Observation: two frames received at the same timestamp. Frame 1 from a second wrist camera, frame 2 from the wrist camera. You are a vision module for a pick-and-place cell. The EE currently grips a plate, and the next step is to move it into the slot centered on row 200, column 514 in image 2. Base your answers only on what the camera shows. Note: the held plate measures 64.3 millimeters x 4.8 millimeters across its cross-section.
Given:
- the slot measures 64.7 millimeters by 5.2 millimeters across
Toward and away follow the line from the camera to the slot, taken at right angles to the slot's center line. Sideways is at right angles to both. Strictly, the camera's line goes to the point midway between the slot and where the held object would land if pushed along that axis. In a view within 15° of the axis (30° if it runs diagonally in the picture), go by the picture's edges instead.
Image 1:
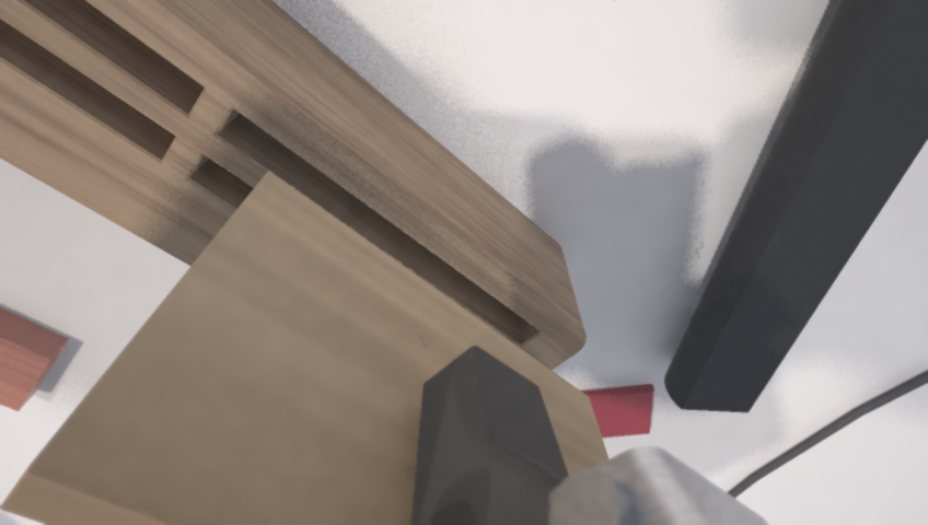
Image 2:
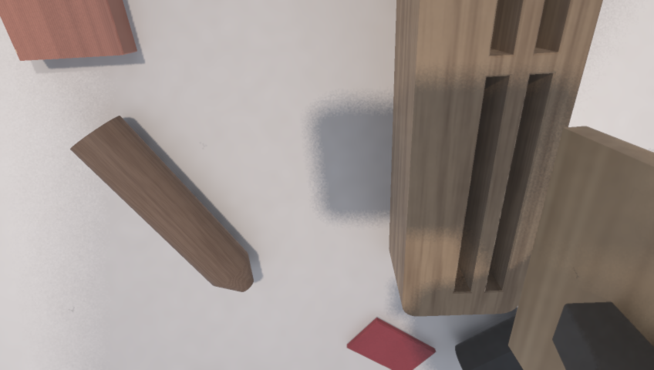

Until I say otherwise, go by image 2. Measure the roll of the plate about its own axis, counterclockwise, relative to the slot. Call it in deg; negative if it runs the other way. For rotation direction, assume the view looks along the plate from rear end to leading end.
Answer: 0
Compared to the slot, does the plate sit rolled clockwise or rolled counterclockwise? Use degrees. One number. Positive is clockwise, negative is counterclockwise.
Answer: 0
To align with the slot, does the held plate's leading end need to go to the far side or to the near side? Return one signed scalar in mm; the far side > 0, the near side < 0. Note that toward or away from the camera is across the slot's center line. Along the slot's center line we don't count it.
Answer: -7.8
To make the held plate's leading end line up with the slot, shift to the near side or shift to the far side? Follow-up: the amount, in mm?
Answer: 7.8 mm to the near side
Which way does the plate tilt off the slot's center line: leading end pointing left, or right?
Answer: Left
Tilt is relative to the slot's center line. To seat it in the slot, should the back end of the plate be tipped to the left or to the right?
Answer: left
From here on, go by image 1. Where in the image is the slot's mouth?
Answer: [400, 247]
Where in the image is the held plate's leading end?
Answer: [444, 310]
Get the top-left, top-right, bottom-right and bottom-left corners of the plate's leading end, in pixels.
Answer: [269, 169], [588, 395], [568, 409], [250, 195]
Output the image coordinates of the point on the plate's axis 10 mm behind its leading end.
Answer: [444, 353]
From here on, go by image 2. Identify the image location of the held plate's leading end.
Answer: [540, 253]
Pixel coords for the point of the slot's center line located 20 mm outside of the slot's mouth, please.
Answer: [557, 246]
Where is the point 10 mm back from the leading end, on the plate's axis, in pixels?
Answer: [567, 281]
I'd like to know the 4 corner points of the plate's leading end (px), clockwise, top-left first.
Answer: [562, 127], [585, 125], [524, 343], [507, 344]
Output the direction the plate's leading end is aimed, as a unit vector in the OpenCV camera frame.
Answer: [-0.07, -0.45, 0.89]
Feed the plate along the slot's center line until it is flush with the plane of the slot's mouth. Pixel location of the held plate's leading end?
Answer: [517, 226]
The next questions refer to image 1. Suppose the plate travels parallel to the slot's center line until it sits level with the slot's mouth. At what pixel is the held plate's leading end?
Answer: [446, 265]
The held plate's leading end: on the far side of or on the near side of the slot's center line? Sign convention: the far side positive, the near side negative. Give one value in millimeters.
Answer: +2.6
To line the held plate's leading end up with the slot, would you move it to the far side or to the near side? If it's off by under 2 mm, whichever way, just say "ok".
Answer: Near side
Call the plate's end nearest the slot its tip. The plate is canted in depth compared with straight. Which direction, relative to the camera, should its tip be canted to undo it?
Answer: Toward the camera
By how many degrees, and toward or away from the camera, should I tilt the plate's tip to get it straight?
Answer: 4 degrees, toward the camera.
